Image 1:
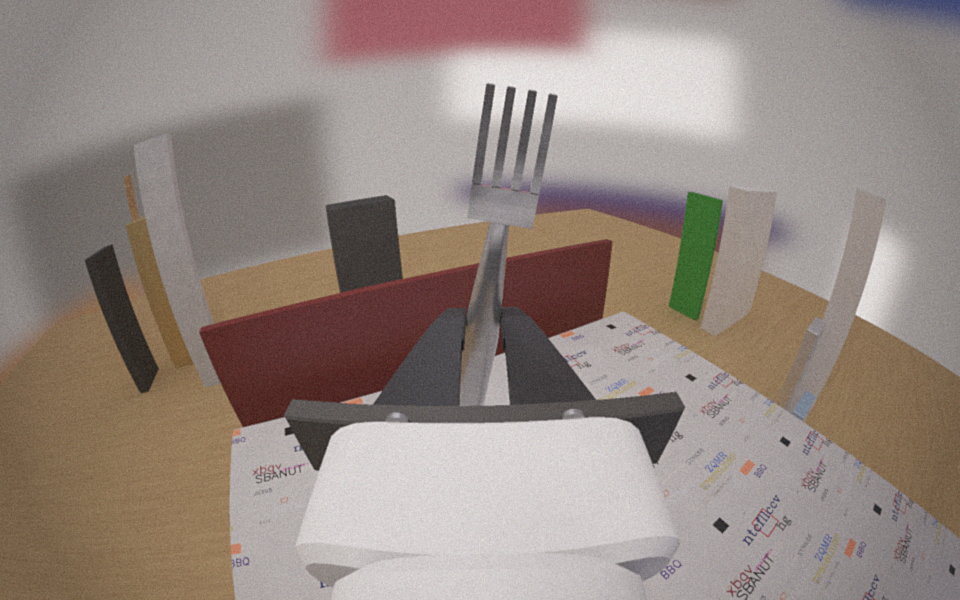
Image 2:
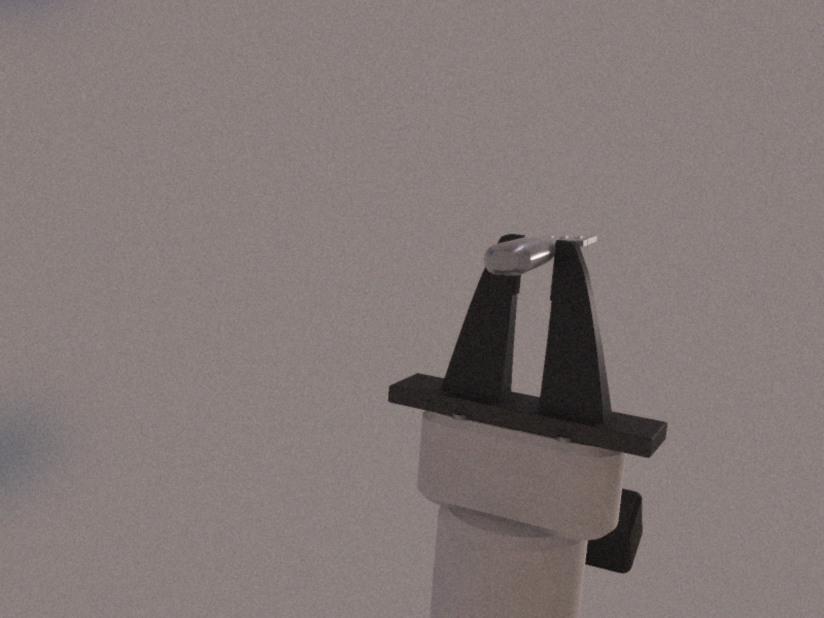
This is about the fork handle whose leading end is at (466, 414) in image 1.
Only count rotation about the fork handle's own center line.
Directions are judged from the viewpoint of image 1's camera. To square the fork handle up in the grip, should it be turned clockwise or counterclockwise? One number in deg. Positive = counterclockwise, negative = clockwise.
6
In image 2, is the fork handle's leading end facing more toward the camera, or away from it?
toward
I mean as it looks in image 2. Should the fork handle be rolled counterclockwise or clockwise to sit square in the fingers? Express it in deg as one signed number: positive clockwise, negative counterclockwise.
6
